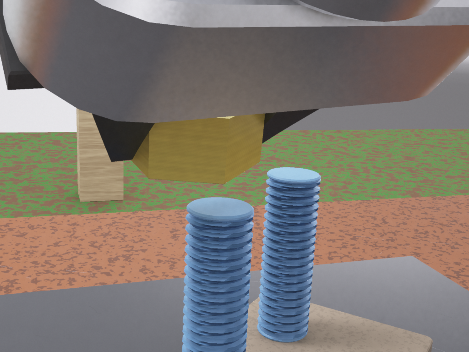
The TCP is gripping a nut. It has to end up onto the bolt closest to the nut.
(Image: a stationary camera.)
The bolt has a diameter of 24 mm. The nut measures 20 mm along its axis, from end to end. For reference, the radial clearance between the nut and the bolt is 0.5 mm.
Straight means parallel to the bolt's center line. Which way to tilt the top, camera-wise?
Away from the camera.
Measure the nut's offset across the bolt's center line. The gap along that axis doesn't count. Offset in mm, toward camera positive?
6.7 mm
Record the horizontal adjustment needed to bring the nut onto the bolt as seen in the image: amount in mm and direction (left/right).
10.2 mm right
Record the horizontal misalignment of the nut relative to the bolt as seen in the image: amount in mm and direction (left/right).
10.2 mm left
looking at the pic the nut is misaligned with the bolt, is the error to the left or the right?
to the left
